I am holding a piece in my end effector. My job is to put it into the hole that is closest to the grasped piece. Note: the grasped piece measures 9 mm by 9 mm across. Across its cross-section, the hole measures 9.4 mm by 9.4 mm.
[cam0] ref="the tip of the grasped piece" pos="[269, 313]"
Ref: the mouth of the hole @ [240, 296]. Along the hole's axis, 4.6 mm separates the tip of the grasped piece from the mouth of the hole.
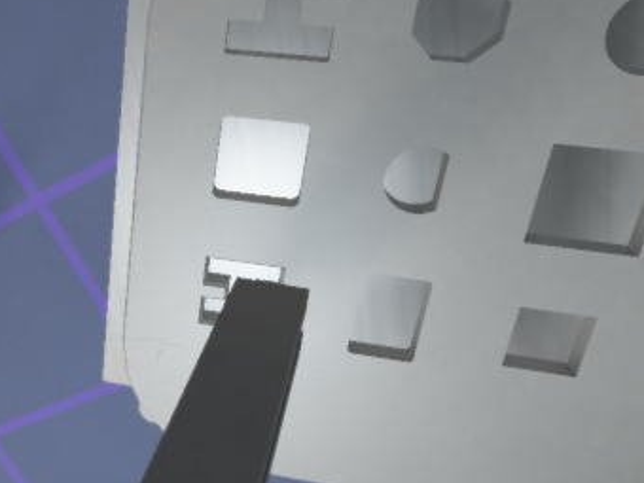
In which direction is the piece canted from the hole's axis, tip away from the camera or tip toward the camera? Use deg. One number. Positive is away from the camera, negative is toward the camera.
0.7
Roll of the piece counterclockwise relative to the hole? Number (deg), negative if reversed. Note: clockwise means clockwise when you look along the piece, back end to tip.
1.9
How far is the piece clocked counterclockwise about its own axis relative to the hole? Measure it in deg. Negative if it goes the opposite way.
1.9
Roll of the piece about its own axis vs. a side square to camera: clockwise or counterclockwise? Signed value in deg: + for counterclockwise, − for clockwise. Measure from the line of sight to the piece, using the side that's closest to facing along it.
10.3
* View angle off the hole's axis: 27.3 degrees
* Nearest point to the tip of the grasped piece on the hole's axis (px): [238, 312]
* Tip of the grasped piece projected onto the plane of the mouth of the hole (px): [269, 296]
